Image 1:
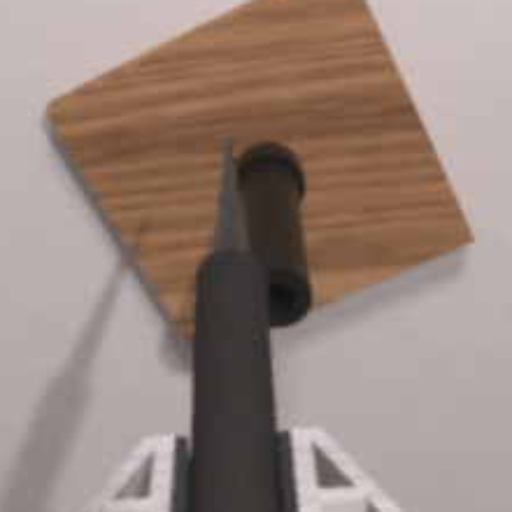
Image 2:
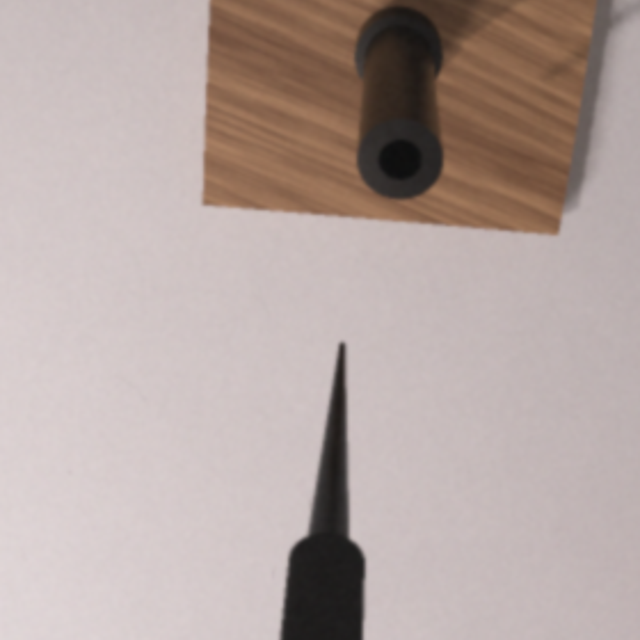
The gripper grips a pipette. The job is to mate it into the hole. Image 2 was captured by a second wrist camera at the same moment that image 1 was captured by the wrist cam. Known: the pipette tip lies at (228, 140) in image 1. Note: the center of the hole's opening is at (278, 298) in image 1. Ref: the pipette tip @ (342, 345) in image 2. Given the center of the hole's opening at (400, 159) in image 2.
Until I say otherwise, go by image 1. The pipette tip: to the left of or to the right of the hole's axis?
Left
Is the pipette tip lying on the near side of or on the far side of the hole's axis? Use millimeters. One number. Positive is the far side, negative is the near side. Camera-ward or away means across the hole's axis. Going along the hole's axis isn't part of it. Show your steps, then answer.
Image 1: tip at (228, 140), hole at (278, 298)
Image 2: tip at (342, 345), hole at (400, 159)
Let g be the gap along the axis, d the offset away from image 1's camera, and s the offset to the right in image 1
s ≈ -7.5 mm
In image 1 it looks -29.6 mm out along the axis: 0.48 g + 0.87 d + 0.03 s = -29.6
In image 2 it looks 30.7 mm out along the axis: 0.37 g - 0.81 d - 0.46 s = 30.7
Solving: g = -0.1 mm, d = -33.7 mm
Answer: -33.7
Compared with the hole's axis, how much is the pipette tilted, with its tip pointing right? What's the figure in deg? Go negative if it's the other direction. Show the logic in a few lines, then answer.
Tip at (228, 140)
50 mm back along its center line: (230, 265)
If it were straight, that would be at (230, 265)
The difference has a component of 0.0 px right
At about 6.94 px/mm, that's 0.0 / 6.94 = 0.0 mm
Its back end leans asin(0.0 / 50) = 0° that way
Answer: 0
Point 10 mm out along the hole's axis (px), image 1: (280, 324)
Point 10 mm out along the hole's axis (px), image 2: (400, 185)
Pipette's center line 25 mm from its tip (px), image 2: (336, 431)
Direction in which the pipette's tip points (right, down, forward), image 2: [0.00, -0.46, 0.89]
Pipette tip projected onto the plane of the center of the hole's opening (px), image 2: (342, 344)
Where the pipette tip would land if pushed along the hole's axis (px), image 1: (228, 140)
